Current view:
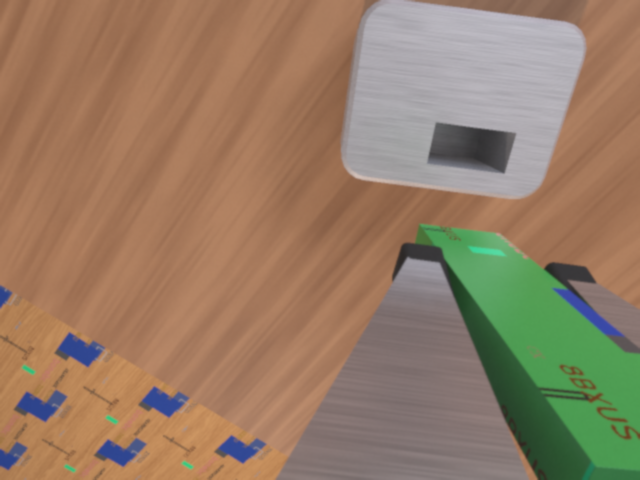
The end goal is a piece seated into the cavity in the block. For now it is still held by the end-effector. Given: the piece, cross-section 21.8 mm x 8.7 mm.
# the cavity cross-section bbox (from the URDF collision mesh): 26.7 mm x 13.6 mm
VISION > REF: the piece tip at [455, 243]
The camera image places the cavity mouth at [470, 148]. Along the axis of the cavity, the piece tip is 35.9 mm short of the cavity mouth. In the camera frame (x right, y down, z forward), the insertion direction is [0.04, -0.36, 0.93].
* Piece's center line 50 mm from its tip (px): [563, 369]
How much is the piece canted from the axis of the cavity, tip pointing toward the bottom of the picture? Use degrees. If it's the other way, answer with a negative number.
-1
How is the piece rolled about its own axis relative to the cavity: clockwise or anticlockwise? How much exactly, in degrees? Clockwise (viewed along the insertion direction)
0°
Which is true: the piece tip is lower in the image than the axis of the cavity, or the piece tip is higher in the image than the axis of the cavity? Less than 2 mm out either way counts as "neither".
Lower
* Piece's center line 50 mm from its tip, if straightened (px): [549, 366]
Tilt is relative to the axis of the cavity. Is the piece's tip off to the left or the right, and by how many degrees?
The left, 3°
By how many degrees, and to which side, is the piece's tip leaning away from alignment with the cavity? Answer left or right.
3 degrees, left
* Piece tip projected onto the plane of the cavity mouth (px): [426, 206]
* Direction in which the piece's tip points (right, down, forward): [-0.01, -0.37, 0.93]
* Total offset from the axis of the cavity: 24 mm
